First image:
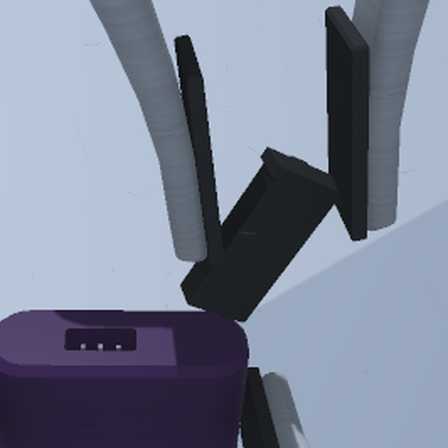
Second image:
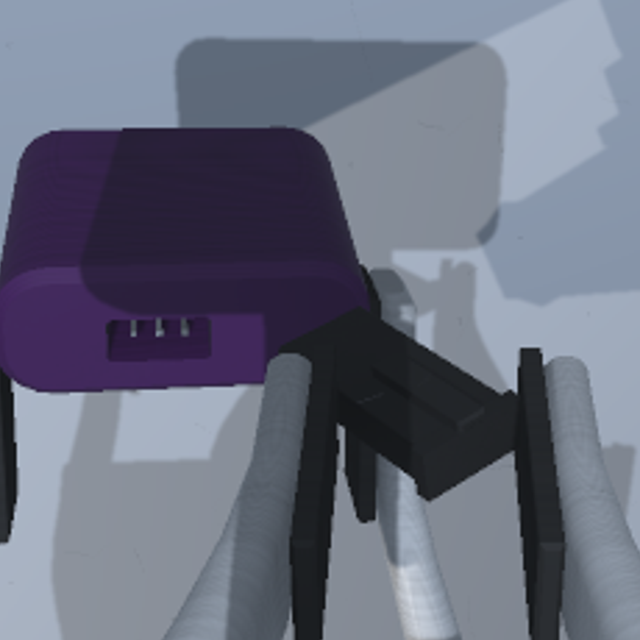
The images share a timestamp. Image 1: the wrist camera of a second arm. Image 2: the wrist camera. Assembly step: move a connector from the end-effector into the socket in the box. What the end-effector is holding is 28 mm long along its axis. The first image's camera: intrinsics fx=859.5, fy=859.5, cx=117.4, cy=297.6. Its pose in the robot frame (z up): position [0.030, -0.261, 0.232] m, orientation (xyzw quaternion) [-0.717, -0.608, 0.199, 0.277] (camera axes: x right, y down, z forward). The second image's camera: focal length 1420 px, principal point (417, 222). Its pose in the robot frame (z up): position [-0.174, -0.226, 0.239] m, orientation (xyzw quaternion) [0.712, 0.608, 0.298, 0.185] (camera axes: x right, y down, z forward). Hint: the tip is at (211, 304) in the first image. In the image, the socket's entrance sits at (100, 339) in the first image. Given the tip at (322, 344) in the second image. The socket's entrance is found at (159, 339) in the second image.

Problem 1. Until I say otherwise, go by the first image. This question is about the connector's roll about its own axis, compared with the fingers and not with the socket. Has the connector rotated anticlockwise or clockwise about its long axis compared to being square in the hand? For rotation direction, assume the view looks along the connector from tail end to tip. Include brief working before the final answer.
Across its tip, its midline runs from (182, 295) to (240, 314)
Square in the fingers, that would run from (181, 291) to (241, 317)
So it's rolled about 9° anticlockwise
Answer: anticlockwise
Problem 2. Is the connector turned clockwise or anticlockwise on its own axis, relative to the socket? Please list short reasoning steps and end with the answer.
Across its tip, its midline runs from (182, 295) to (240, 314)
Matched to the socket, that would run from (181, 291) to (241, 318)
So it's rolled about 11° anticlockwise
Answer: anticlockwise
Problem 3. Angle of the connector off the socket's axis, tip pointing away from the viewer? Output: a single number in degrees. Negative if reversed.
-6
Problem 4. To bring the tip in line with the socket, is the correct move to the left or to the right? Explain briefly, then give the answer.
Tip at (211, 304), socket at (100, 339)
Gap along the axis ≈ 5.9 mm
Pushed straight in, it lands at (209, 331)
Its miss has a component of 108.3 px to the right
Scale that way ≈ 5.82 px/mm
Offset = 108.3 / 5.82 = 18.6 mm
Answer: left
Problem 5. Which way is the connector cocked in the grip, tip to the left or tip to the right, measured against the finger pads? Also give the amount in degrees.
left, 38°
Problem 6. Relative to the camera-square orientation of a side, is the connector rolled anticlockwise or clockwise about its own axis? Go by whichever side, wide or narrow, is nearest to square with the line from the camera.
anticlockwise
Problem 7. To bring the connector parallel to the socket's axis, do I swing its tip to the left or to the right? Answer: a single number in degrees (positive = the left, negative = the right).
-28
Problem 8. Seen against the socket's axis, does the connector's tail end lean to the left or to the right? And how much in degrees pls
right, 28°
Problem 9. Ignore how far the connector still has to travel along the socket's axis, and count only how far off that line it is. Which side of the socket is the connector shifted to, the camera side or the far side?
The far side, 3.4 mm.
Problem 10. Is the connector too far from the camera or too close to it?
Too far from the camera, by 3.4 mm.
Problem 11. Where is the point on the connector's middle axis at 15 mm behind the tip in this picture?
(261, 236)
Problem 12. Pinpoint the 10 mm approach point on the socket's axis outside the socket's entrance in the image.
(100, 293)
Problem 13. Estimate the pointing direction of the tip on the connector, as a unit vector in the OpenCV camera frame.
[-0.47, 0.73, 0.49]
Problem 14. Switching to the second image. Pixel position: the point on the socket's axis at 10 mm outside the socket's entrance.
(160, 386)
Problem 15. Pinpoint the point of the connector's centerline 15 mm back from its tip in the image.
(400, 397)
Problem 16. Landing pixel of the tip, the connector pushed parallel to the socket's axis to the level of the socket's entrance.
(316, 318)
